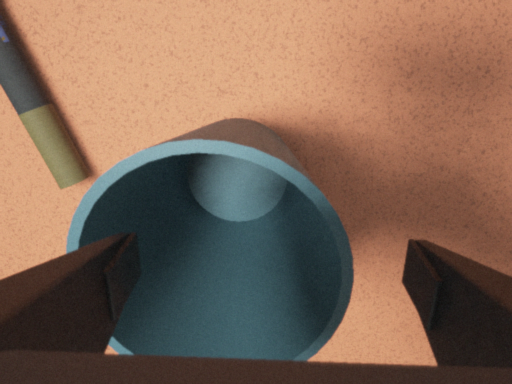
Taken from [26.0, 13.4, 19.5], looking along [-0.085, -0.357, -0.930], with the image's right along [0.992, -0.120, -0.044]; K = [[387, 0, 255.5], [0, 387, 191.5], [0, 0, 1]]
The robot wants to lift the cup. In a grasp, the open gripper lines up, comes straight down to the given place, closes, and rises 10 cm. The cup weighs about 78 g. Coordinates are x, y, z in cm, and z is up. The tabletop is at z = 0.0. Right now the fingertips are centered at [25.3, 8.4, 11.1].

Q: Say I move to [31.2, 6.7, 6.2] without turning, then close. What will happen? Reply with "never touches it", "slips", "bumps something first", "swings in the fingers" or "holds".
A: bumps something first
